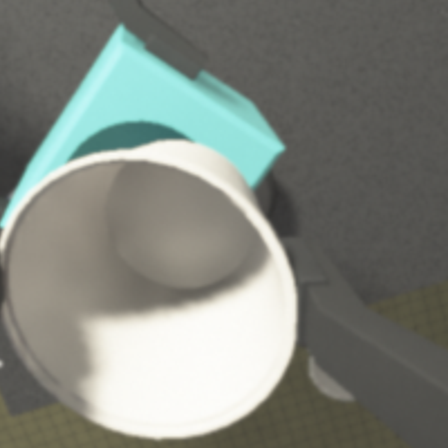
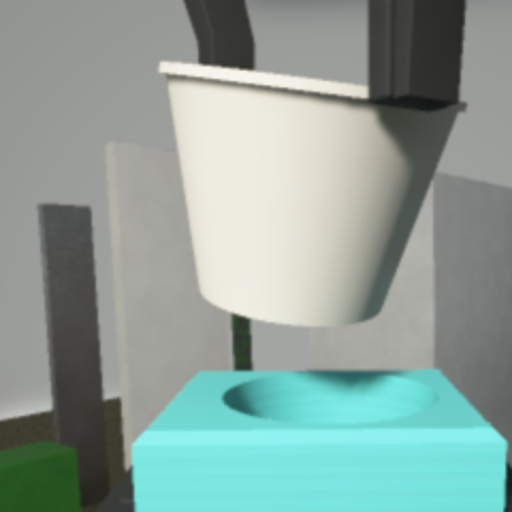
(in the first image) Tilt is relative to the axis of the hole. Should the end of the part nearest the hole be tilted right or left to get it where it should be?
left
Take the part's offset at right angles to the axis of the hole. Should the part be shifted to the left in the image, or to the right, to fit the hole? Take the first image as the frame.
It should be shifted to the left.
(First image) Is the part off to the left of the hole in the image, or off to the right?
It's off to the right.
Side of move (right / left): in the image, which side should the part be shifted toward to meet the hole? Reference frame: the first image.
Left
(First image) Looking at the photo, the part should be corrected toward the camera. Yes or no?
No
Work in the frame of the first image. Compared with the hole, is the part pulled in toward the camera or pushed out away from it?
Pulled in
